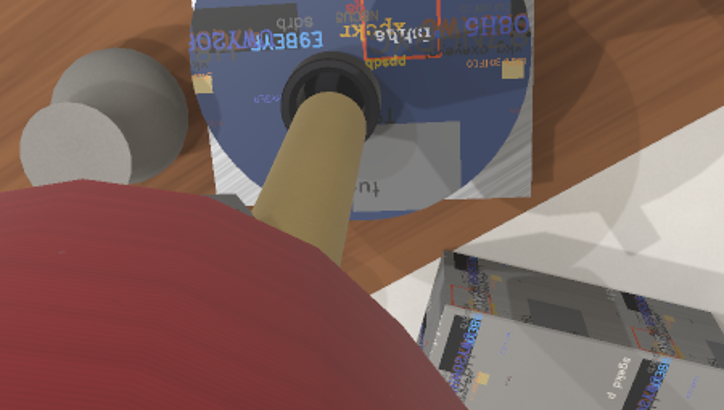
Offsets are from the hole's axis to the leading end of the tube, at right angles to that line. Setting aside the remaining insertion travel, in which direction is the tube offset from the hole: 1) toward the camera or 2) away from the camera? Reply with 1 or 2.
1

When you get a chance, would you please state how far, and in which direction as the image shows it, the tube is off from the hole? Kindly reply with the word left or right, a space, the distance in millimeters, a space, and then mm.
right 1.6 mm

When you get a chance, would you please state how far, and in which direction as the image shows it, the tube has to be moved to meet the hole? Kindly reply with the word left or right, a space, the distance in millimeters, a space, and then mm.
left 1.6 mm
